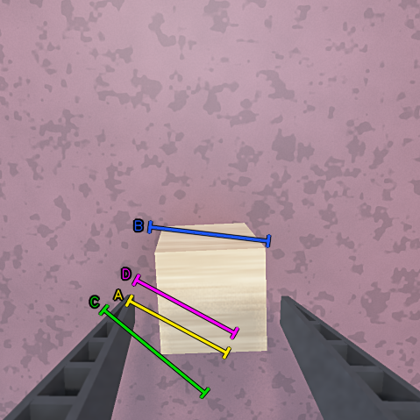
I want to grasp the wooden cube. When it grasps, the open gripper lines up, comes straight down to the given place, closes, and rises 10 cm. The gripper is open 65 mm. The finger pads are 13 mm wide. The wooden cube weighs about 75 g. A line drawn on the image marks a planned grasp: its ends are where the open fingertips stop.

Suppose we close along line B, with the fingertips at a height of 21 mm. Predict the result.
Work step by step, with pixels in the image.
Open fingertips: [150, 227] and [268, 241]
Way in: clear.
The fingers overlap it by 29 mm from their tips.
Width at the pads: 51 mm
Once gripped, the pads press on it about 5° from head-on.
Weight: about 75 g
Center of mass: [208, 280], 24 mm horizontally from the middle of where it's gripped
The pads can hold that.
Answer: It's held firmly, and lifts cleanly.
